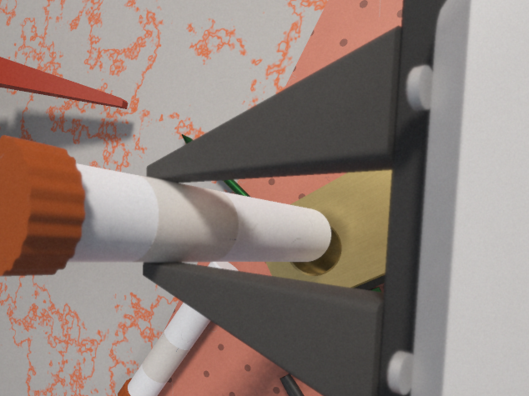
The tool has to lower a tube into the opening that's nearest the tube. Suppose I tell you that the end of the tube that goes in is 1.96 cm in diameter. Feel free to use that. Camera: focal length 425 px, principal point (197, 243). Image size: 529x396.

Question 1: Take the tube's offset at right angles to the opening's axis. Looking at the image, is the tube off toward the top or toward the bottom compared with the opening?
It's off toward the top of the image.
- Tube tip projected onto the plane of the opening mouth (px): (313, 236)

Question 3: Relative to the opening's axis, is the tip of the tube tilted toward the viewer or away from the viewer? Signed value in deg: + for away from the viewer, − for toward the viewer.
-11

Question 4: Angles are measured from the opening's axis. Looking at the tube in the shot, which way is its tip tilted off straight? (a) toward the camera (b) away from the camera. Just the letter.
a
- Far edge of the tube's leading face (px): (286, 233)
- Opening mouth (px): (312, 248)
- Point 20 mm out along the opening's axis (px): (297, 247)
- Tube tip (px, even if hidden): (307, 235)
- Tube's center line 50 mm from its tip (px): (222, 227)
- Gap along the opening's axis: 9.2 mm
